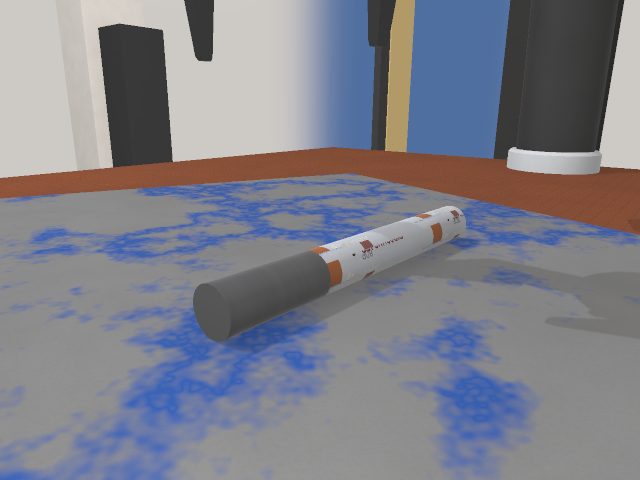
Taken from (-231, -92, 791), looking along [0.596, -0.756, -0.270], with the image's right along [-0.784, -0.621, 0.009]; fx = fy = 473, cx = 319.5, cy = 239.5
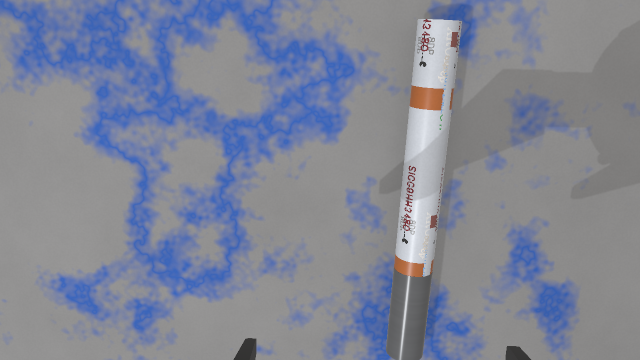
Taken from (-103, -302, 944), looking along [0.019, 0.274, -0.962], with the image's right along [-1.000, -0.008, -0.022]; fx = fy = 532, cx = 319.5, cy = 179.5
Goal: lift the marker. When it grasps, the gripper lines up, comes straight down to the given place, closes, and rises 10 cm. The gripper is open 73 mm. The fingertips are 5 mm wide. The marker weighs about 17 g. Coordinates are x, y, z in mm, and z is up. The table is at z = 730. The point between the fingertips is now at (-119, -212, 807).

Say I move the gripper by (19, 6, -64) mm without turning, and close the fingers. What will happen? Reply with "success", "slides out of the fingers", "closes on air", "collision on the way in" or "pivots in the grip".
collision on the way in
